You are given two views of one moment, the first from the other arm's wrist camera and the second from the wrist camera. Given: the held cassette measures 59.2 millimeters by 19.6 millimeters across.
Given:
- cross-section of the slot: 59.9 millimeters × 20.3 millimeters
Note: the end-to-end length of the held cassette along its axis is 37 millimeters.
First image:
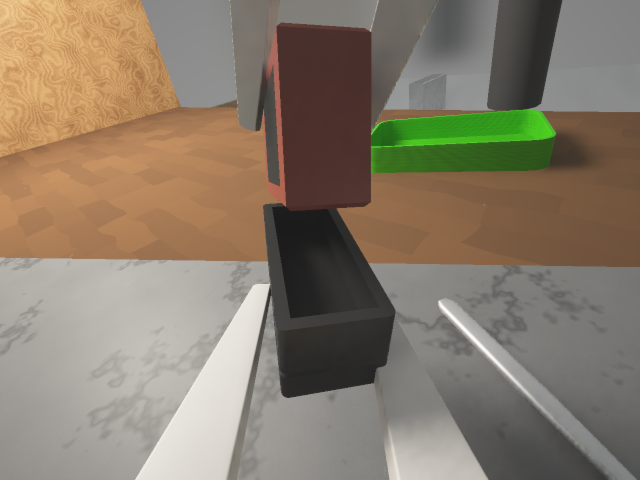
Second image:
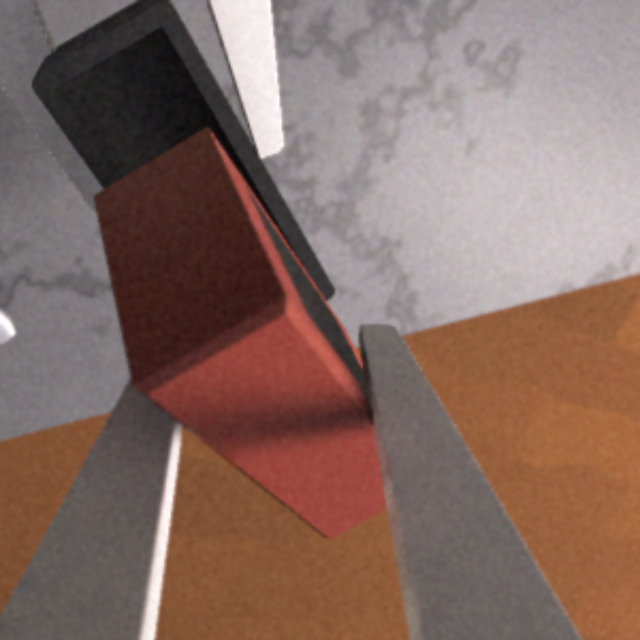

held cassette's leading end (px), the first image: [305, 198]
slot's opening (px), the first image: [312, 244]
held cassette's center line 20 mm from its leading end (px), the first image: [303, 131]
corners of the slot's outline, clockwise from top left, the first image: [271, 207], [324, 203], [379, 306], [290, 318]
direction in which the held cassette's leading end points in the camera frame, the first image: [0.03, 0.98, 0.22]
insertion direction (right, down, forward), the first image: [-0.01, 0.87, 0.50]
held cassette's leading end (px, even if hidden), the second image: [237, 268]
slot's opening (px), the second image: [200, 200]
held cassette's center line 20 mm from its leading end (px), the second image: [273, 354]
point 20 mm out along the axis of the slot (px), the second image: [213, 247]
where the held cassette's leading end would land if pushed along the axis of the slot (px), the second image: [229, 242]
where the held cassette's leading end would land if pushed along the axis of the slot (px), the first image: [306, 228]

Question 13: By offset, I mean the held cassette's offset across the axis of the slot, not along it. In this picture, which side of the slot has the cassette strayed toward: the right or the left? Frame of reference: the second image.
It has strayed toward the right.

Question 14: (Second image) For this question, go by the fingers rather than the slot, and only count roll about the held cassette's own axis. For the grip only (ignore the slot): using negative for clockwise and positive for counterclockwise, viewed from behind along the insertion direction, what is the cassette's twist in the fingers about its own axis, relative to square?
24°

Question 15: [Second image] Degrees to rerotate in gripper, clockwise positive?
+24°

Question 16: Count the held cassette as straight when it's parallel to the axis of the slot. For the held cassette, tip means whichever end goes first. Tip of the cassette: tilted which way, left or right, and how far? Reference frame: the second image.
3° to the left

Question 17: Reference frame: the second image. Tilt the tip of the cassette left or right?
Right

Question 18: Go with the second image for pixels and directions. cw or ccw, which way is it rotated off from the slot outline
ccw

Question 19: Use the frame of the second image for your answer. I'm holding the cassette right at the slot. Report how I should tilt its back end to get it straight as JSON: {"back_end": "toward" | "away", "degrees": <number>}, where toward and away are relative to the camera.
{"back_end": "toward", "degrees": 17}

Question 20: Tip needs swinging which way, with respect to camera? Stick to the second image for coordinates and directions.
Away from the camera.

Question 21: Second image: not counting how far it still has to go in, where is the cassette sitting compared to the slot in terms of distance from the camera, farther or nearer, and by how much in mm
farther, 10.2 mm

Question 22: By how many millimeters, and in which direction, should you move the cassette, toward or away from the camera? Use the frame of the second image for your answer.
10.2 mm toward the camera

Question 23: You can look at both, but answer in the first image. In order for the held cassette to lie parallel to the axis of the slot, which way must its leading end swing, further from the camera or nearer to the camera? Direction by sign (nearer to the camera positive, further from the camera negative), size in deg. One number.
-17

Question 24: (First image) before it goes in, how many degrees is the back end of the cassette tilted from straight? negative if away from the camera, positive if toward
-17°
